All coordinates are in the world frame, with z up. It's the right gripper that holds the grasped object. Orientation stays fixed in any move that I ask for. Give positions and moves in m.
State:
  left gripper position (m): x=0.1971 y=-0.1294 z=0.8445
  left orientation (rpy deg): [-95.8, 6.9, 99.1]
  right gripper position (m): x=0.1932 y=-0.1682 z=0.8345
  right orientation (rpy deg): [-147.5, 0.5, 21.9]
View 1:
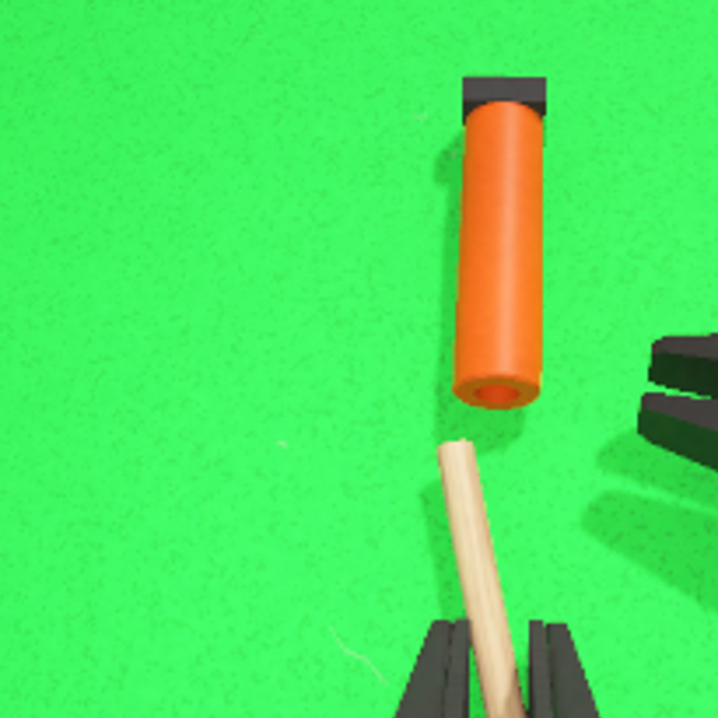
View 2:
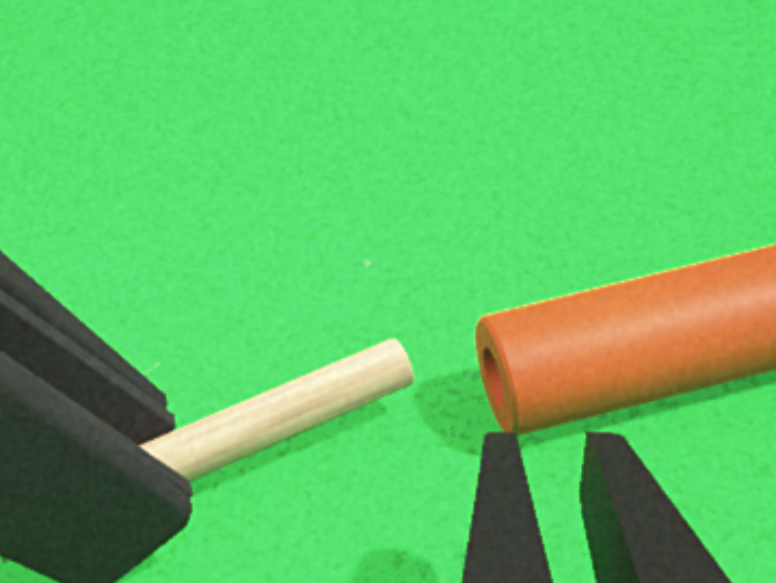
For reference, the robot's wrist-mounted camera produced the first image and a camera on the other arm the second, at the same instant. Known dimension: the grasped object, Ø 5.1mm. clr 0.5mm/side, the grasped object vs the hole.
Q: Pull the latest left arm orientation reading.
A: [-95.8, 6.9, 99.1]
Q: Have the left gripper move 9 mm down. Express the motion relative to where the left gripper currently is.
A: x=0.0000 y=0.0000 z=-0.0090
